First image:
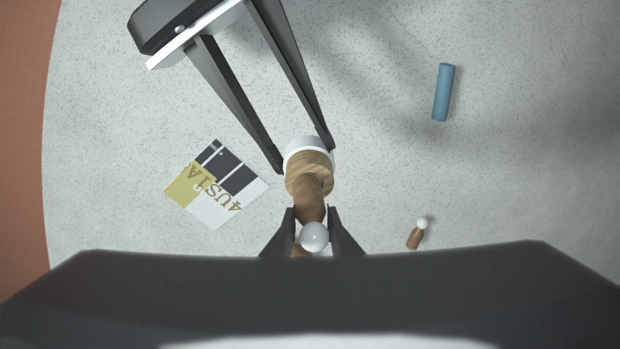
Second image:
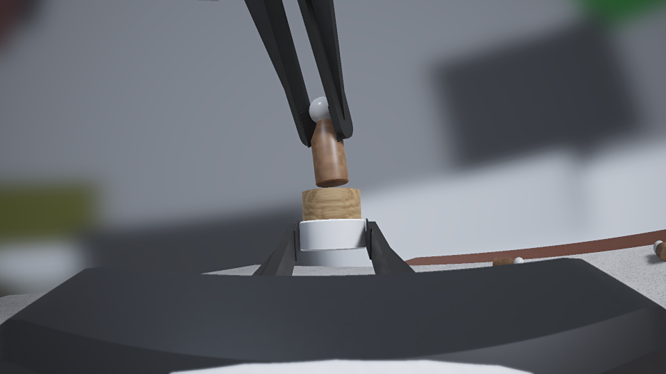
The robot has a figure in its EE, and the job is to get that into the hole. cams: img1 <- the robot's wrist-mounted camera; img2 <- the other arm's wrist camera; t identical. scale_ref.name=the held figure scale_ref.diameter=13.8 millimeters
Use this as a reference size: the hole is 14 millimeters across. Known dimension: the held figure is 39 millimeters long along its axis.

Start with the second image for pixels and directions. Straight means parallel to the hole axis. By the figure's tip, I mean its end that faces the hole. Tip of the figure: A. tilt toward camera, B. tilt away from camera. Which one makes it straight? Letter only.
B
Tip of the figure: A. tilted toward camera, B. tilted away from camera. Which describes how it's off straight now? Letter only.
A
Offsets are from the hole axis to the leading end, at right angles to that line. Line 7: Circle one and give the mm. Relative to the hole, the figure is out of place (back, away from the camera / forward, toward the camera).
Forward, toward the camera, 2 mm
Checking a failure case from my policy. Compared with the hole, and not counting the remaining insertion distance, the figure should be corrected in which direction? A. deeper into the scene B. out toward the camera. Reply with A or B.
A
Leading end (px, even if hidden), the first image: [305, 185]
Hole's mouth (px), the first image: [309, 183]
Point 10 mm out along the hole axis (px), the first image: [309, 197]
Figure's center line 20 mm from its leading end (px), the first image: [310, 214]
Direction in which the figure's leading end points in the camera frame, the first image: [-0.11, -0.61, 0.79]
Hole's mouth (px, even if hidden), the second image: [331, 192]
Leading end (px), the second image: [332, 184]
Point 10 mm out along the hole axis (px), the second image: [330, 168]
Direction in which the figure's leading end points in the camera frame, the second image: [0.13, 0.97, -0.19]
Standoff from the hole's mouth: 3 mm
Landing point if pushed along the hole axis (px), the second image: [332, 191]
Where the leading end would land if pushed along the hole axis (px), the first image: [305, 181]
